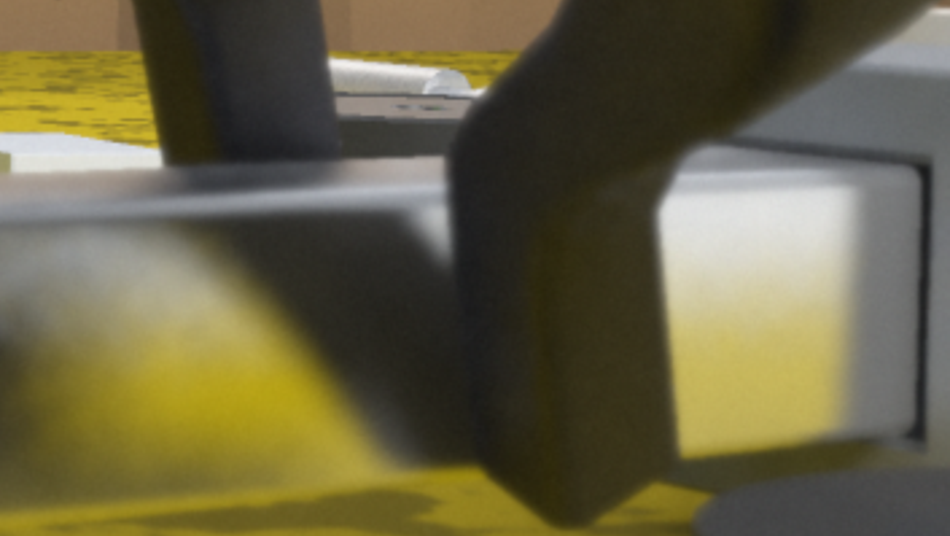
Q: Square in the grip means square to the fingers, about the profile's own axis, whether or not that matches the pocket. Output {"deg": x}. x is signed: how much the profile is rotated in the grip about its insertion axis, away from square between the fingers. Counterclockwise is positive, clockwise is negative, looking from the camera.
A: {"deg": 22}
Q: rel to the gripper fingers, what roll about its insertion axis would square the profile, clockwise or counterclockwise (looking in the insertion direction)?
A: clockwise
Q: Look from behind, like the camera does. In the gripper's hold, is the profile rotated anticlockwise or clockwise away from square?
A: It's rotated anticlockwise by 22 degrees.
